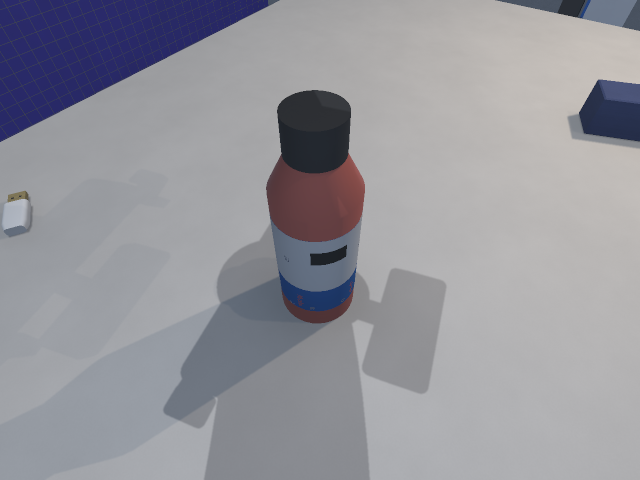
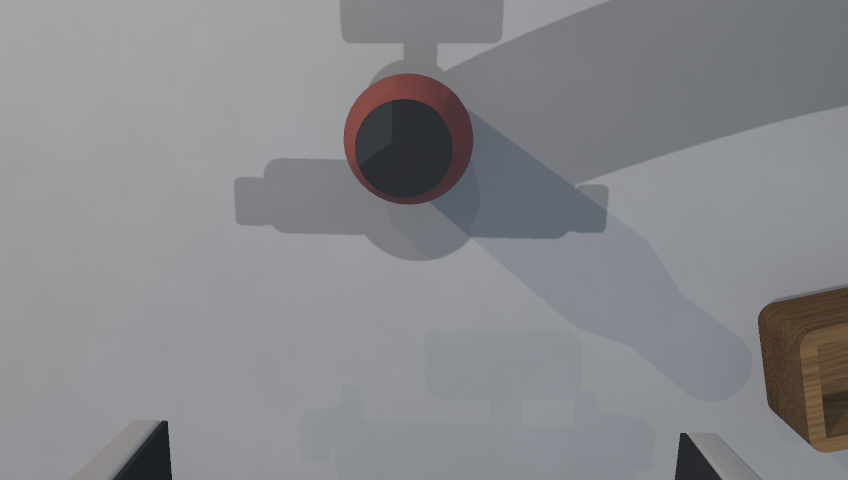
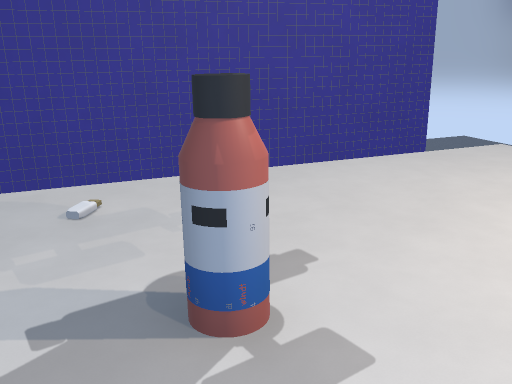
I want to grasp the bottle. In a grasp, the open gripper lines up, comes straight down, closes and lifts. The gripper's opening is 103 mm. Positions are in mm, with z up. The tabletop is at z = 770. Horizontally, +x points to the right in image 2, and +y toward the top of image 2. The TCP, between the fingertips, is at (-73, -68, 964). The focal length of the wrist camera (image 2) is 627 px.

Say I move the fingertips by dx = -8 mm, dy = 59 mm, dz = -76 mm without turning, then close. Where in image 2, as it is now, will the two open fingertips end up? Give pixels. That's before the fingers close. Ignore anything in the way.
(229, 140) and (569, 147)

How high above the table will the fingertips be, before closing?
118 mm

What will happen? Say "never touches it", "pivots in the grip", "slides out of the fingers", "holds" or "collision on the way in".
holds

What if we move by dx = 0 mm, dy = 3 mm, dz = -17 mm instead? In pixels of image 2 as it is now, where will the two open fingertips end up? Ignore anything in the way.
(199, 403) and (648, 414)

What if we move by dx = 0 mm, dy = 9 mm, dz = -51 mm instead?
(241, 325) and (608, 333)

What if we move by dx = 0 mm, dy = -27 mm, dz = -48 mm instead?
(247, 448) and (604, 456)

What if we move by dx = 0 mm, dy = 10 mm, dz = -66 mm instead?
(256, 305) and (594, 312)

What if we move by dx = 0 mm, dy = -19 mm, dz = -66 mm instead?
(261, 392) and (589, 400)

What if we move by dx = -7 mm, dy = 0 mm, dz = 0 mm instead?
(139, 455) and (643, 467)

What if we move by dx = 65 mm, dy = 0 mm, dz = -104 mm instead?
(462, 299) and (745, 305)
